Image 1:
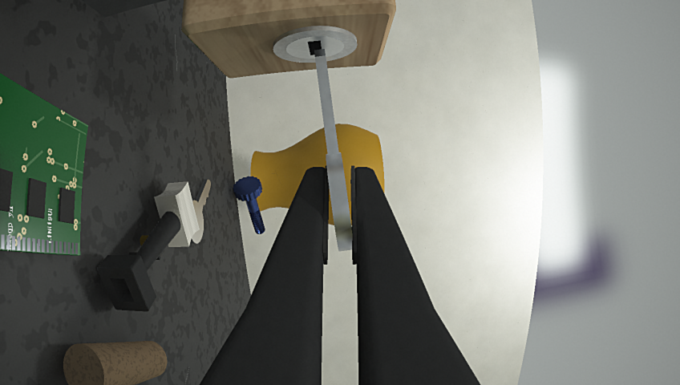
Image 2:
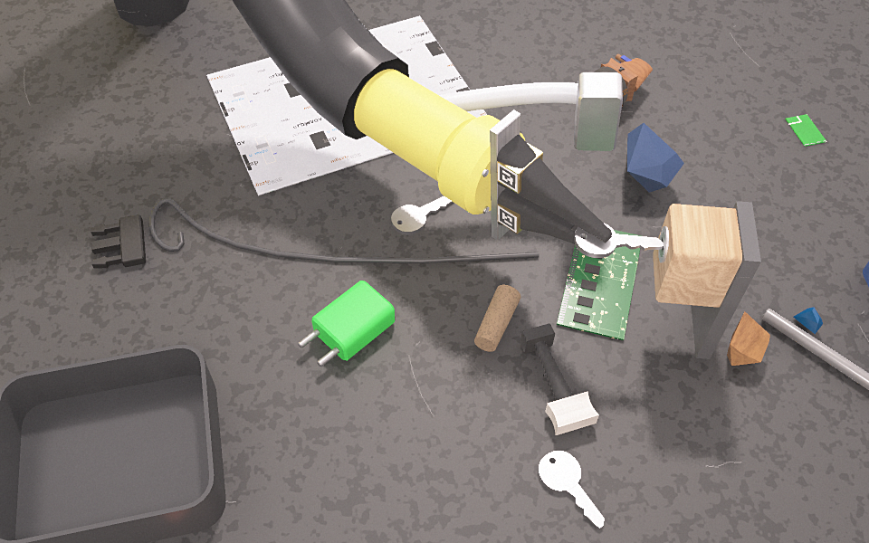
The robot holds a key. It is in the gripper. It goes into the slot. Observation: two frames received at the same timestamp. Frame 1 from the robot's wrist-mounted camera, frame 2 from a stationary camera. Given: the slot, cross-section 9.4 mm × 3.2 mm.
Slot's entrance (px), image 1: [315, 48]
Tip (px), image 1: [319, 51]
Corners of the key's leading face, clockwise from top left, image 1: [314, 50], [324, 48], [325, 52], [314, 53]
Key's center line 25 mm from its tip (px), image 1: [332, 144]
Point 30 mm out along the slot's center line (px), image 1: [322, 163]
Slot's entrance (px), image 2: [662, 244]
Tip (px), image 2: [662, 245]
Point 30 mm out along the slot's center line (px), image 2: [611, 240]
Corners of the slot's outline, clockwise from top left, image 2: [662, 236], [663, 249], [662, 252], [661, 239]
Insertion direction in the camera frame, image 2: [1.00, 0.08, -0.05]
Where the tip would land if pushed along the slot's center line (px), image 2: [663, 245]
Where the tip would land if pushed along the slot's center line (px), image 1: [319, 50]
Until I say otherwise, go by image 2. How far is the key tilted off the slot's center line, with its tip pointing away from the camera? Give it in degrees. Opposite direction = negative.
+4.0
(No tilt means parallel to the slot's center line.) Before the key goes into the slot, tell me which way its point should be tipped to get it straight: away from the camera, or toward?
Toward
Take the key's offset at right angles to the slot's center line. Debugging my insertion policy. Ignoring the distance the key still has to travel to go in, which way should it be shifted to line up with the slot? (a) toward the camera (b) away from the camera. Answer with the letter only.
b
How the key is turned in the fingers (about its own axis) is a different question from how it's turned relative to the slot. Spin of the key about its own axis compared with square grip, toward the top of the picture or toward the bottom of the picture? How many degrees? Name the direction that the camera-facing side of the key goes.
0.2 degrees down
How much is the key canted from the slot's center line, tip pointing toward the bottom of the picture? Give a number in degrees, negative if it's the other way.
+0.8
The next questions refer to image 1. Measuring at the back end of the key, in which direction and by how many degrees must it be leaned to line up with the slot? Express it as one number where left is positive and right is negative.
+3.7°
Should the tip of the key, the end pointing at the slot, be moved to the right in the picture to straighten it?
Yes
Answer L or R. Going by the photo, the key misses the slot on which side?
R
